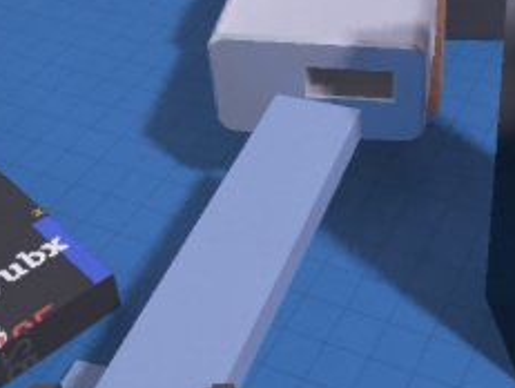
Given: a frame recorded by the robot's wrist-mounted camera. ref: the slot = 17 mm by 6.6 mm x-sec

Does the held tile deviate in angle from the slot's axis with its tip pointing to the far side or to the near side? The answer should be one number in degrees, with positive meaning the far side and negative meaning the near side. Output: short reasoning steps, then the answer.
If it were straight, the held tile would be seen about 40° from end-on
It's seen about 44° from end-on
Its rear end leans 44 - 40 = 4° to the far side, so its tip points to the near side
=> -4

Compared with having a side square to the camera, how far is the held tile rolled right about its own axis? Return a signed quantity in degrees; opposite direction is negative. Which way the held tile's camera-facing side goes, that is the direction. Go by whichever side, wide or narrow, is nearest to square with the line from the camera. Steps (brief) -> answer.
Across its tip, its midline runs from (278, 106) to (361, 121)
Square to the camera, that would run from (280, 92) to (358, 134)
So it's rolled about 25° left
=> -25

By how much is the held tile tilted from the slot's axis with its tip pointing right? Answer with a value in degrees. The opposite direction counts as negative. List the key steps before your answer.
Tip at (319, 113)
50 mm back along its center line: (204, 323)
If it were straight, that would be at (264, 330)
The difference has a component of 60.6 px left
At about 6.93 px/mm, that's 60.6 / 6.93 = 8.7 mm
Its rear end leans asin(8.7 / 50) = 10° that way, so its tip points right
=> 10
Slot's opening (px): (349, 84)
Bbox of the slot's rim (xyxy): [305, 68, 393, 100]
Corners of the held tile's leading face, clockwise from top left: (276, 93), (361, 108), (362, 133), (279, 118)
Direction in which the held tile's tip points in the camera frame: [0.27, -0.57, 0.78]
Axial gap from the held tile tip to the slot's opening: 10.5 mm
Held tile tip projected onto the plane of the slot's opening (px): (328, 80)
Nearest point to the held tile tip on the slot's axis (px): (342, 118)
